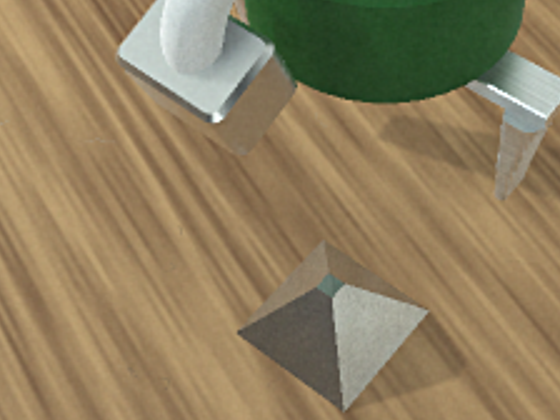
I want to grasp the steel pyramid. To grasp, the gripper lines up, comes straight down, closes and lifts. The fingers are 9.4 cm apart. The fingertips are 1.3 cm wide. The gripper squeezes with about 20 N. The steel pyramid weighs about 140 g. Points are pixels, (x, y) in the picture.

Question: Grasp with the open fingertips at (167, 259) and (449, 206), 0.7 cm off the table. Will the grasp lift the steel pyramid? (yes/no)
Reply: no
